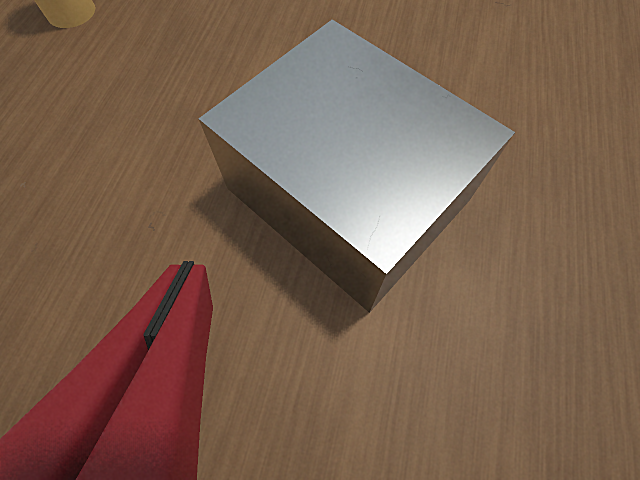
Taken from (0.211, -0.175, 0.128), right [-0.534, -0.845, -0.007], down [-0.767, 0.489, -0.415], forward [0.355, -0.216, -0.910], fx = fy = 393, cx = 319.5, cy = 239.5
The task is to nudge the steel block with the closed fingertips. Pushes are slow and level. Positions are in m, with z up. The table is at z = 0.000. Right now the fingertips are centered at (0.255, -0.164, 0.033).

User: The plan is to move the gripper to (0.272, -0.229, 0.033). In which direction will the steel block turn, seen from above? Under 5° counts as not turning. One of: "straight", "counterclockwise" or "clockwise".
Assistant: straight
